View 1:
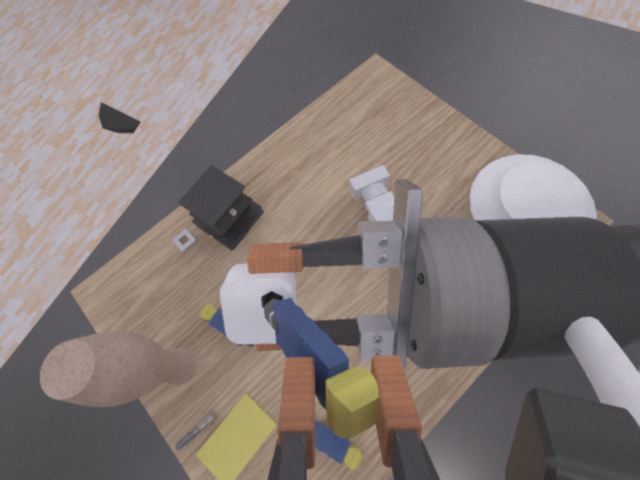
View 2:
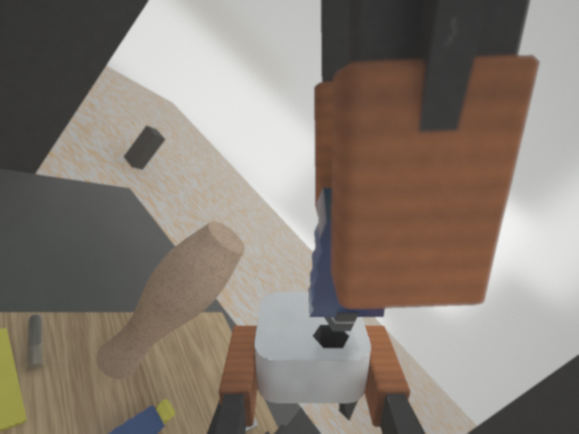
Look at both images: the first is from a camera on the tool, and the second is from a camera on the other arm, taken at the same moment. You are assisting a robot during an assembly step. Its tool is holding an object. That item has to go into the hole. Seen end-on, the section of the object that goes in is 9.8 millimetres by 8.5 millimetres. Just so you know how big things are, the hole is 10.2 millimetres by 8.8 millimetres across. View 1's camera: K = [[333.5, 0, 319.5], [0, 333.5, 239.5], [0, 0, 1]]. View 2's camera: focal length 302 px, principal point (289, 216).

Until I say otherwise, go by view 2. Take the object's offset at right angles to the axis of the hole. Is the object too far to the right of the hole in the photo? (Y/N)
Y

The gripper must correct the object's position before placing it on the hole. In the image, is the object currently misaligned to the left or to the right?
To the right
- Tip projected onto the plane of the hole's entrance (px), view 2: (338, 339)
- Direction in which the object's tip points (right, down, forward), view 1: [-0.51, -0.31, 0.80]
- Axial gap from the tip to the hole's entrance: 8 mm
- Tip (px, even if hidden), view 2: (340, 316)
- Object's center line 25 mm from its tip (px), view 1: (302, 342)
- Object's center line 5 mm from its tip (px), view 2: (342, 309)
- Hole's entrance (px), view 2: (331, 336)
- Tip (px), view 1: (273, 308)
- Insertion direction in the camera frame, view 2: [0.00, 0.93, 0.36]

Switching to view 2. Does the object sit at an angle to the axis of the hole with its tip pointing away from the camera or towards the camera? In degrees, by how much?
29.8° away

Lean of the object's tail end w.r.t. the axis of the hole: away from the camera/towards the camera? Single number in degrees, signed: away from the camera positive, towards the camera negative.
-29.8
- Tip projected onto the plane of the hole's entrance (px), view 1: (275, 297)
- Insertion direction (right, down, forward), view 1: [-0.01, -0.37, 0.93]
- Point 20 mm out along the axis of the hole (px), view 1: (266, 330)

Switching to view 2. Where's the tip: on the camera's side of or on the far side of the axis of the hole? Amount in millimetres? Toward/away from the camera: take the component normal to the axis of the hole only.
1 mm to the camera's side

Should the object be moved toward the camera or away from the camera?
away from the camera
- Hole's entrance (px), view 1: (272, 301)

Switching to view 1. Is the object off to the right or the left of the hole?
It's off to the right.

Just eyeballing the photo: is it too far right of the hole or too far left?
It's too far right.
